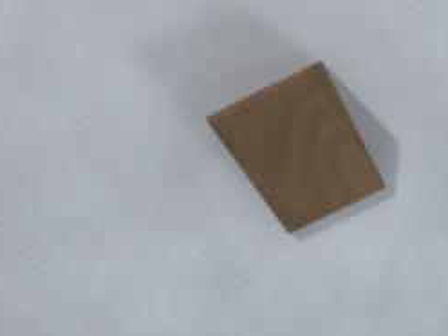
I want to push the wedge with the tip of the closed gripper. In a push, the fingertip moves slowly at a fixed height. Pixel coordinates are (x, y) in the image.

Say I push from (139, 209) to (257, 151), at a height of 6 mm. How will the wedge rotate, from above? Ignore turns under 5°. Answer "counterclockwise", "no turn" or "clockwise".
no turn
